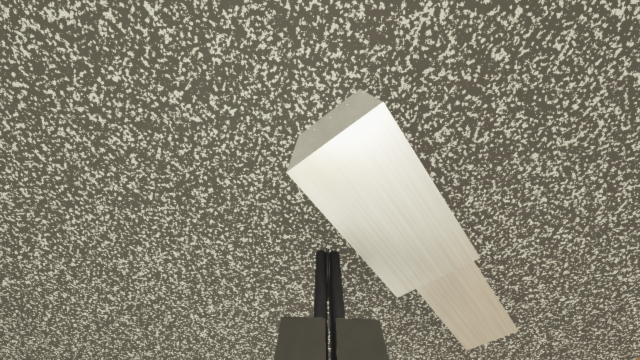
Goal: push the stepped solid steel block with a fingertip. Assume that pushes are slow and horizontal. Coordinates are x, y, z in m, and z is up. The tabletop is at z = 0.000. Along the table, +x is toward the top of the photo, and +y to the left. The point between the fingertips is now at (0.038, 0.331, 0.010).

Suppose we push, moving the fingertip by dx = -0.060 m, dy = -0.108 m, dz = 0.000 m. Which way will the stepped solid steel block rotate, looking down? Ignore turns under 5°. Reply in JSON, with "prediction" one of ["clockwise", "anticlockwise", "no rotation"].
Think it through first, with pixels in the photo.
The push goes from (327, 261) to (506, 339).
In the photo, it goes mostly right.
The center of mass is at (407, 227). Projected to the push's height, it's at (403, 219).
The push's line passes below the center of mass.
Pushing right, below the center of mass, turns it counterclockwise.
Answer: {"prediction": "anticlockwise"}
